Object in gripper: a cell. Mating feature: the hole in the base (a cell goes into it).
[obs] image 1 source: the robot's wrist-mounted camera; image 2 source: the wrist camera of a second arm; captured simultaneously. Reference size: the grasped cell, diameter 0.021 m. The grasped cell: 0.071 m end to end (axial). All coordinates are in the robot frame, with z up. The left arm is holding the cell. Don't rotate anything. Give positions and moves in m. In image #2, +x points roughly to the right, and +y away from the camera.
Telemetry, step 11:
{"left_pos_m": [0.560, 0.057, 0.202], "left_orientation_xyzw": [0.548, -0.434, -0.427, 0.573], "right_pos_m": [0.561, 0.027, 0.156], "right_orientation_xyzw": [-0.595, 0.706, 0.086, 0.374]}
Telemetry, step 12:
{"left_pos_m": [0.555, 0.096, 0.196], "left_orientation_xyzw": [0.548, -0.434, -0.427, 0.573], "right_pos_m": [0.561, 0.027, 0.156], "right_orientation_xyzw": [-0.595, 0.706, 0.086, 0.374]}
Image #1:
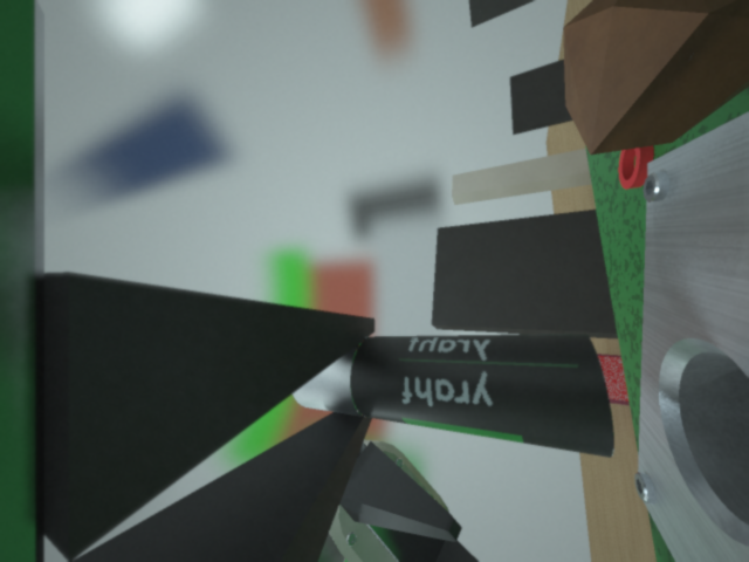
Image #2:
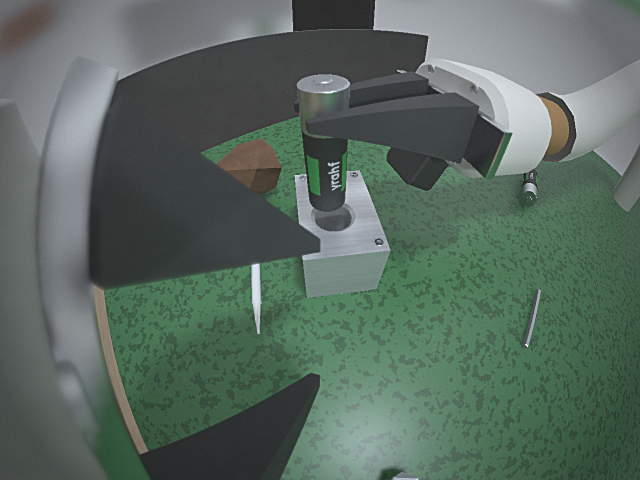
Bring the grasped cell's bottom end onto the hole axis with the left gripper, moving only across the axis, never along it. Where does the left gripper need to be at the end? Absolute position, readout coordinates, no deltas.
[0.559, 0.094, 0.196]
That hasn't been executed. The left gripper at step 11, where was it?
[0.560, 0.057, 0.202]
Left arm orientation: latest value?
[0.548, -0.434, -0.427, 0.573]
